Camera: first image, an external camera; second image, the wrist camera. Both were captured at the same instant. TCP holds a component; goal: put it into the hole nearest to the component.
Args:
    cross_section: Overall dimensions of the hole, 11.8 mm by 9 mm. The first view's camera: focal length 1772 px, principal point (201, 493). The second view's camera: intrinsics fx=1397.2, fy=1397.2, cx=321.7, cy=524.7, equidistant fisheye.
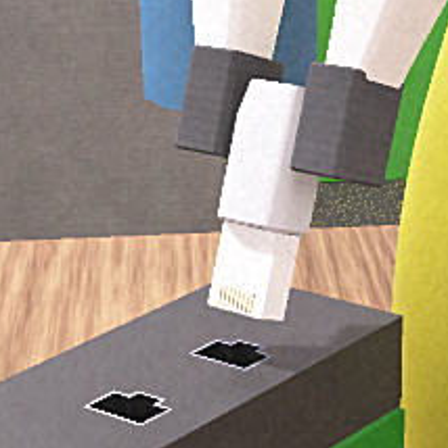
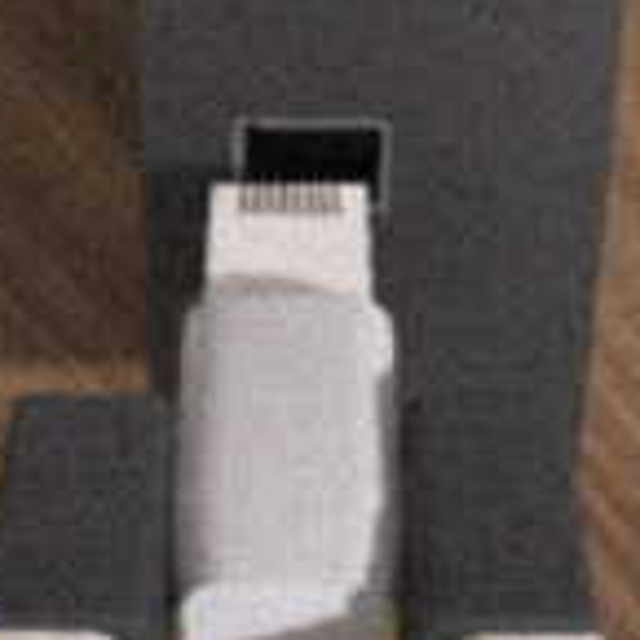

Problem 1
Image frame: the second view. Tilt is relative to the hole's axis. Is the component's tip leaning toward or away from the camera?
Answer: It's leaning toward the camera.
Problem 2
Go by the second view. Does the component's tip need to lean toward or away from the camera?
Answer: It needs to lean away from the camera.
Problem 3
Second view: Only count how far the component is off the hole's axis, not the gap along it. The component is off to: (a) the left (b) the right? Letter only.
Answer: a
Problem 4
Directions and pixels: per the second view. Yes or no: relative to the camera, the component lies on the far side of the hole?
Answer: Yes
